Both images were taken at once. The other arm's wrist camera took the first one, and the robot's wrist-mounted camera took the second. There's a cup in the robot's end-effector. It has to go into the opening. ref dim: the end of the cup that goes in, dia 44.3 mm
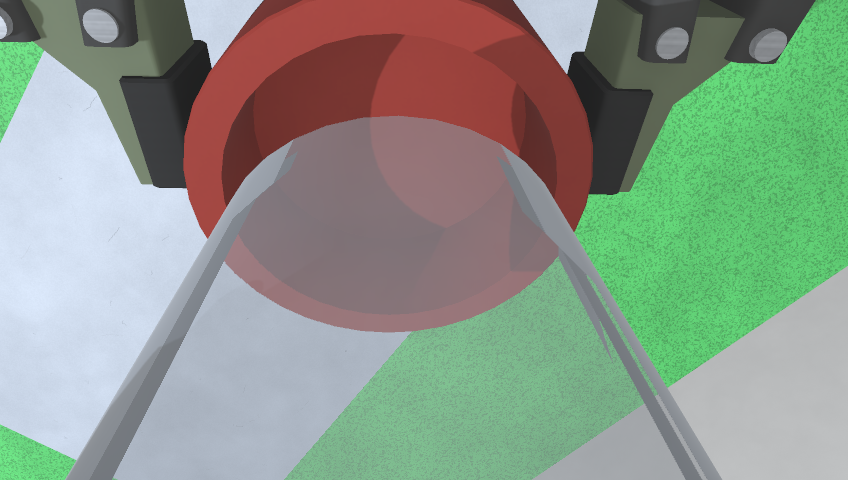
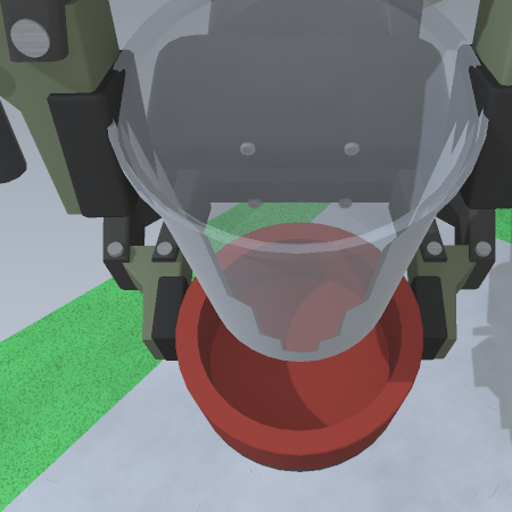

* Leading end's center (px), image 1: (394, 272)
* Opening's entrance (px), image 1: (391, 203)
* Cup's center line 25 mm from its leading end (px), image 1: (395, 456)
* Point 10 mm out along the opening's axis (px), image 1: (391, 240)
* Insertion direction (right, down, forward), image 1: [-0.03, -0.63, 0.77]
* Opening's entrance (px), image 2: (299, 327)
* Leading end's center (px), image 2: (300, 275)
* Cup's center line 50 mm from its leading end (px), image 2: (298, 141)
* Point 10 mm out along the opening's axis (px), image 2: (299, 313)
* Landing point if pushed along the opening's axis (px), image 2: (300, 310)
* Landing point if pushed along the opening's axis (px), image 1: (393, 179)
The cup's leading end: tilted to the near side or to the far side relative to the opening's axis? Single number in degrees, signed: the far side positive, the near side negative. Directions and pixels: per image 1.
+0.1
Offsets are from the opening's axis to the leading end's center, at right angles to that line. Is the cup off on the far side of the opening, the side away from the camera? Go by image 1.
No
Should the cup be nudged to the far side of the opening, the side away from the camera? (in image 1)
Yes
